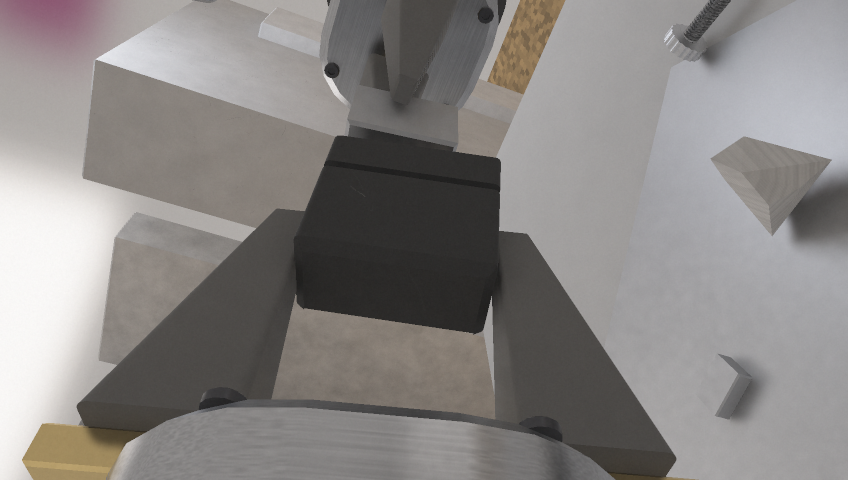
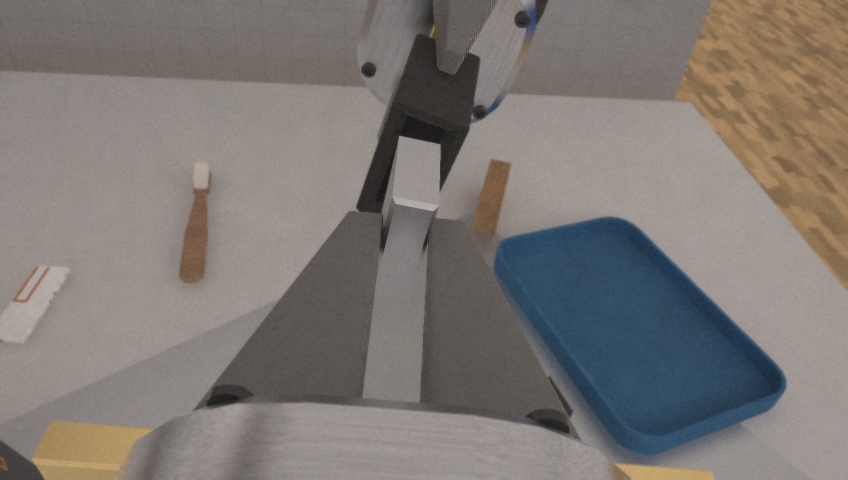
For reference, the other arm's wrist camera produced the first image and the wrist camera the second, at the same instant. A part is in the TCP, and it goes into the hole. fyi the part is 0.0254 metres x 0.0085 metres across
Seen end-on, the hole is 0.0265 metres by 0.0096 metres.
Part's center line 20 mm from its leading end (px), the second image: [402, 249]
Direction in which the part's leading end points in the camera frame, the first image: [-0.04, 0.58, -0.81]
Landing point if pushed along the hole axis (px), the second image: [415, 156]
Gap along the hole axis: 11.1 mm
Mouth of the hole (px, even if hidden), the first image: [414, 180]
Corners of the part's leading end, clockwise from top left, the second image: [402, 137], [435, 144], [411, 230], [382, 224]
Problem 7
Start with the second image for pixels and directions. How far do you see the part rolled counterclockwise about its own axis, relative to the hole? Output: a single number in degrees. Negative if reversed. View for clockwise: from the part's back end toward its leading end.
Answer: 6
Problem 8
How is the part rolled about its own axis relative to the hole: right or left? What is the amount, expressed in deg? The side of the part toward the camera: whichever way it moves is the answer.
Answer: Left, 6°
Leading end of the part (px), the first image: [399, 149]
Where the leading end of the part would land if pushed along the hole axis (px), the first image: [392, 177]
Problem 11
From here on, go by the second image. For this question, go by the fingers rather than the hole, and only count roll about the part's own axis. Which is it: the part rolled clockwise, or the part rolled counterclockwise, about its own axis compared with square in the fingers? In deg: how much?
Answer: Clockwise, 8°
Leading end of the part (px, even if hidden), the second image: [407, 187]
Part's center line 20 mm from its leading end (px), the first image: [404, 112]
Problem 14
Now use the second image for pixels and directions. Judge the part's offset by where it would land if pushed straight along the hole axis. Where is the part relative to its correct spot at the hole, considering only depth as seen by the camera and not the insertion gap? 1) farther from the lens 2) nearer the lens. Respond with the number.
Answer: 2
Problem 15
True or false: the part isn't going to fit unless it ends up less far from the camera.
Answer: False
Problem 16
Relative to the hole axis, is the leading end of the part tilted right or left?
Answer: Left
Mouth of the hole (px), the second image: [408, 172]
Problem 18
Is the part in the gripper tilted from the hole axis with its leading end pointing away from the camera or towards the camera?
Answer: Away
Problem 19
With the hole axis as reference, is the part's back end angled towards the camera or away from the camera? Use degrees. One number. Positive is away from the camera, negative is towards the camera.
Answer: -3
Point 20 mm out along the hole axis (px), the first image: [424, 131]
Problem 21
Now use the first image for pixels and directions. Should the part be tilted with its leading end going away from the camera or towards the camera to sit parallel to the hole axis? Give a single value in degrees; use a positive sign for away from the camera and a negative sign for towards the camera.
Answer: 6
